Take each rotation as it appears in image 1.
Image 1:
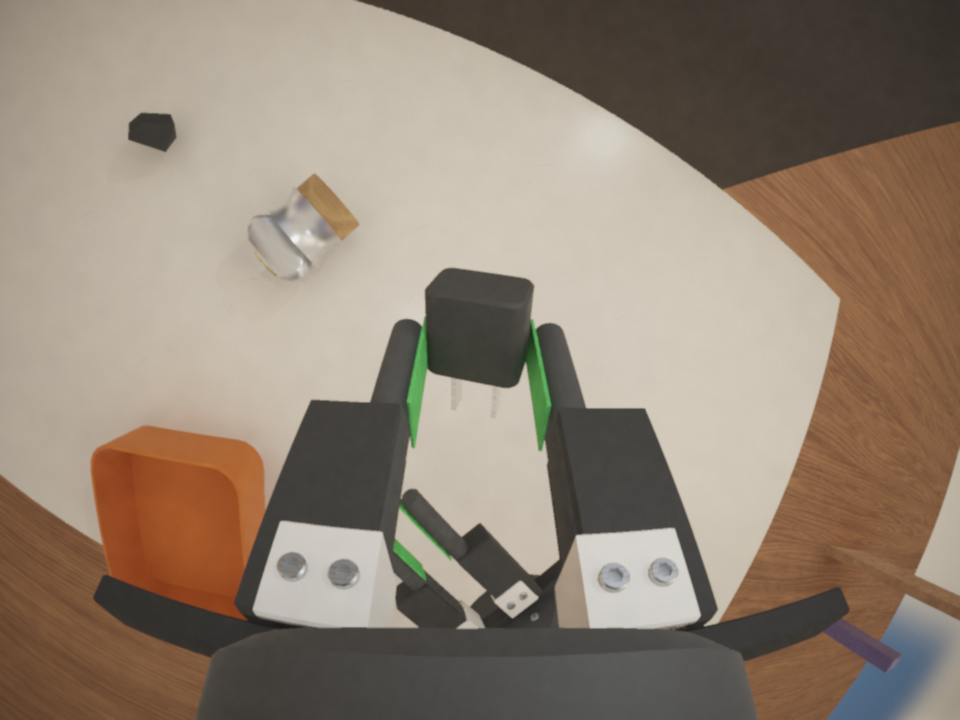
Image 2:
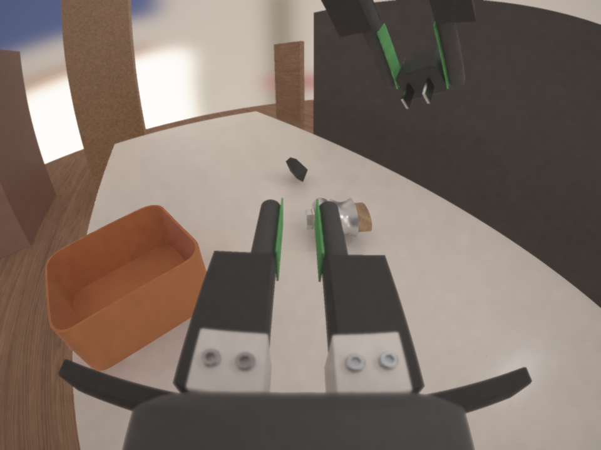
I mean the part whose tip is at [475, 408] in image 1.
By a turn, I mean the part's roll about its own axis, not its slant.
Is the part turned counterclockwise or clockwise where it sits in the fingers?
Clockwise
